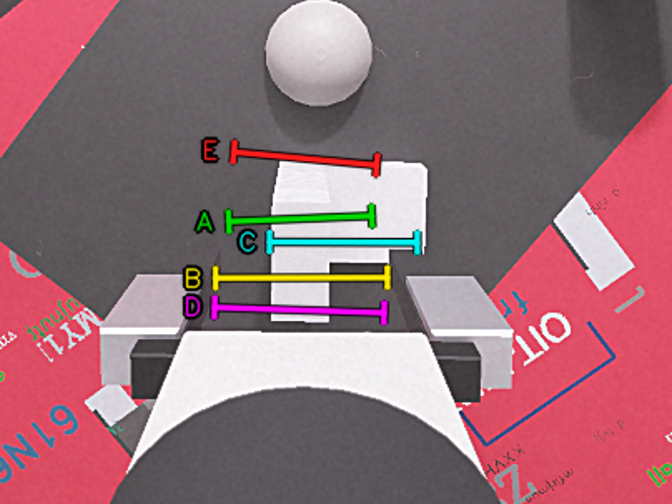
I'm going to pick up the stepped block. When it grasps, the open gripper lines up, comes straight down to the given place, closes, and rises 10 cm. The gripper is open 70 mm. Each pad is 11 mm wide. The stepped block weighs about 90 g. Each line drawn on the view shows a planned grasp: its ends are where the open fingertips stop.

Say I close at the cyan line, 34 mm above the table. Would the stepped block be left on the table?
No
